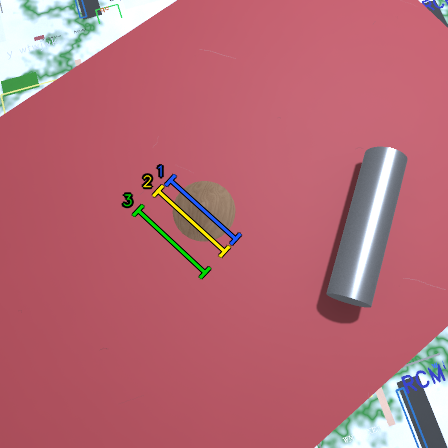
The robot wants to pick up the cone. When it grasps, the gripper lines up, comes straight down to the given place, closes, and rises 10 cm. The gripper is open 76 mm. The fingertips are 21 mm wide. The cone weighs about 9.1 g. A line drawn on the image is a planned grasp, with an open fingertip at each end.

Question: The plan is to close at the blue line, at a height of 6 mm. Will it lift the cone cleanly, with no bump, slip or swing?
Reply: No
